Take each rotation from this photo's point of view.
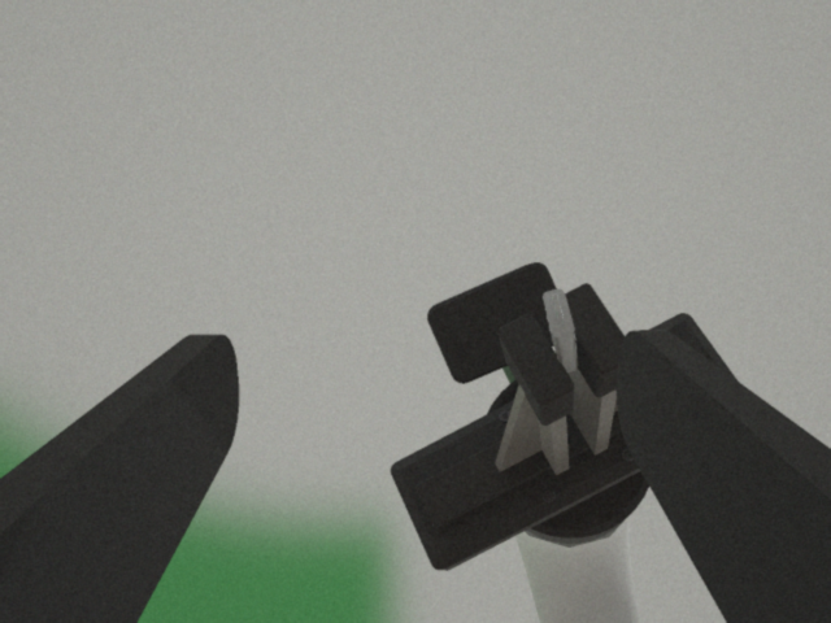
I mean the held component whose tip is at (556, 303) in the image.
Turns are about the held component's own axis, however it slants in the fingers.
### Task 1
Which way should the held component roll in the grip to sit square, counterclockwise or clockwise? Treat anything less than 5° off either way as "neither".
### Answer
counterclockwise
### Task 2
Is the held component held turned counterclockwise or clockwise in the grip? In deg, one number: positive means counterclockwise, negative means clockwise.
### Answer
-16
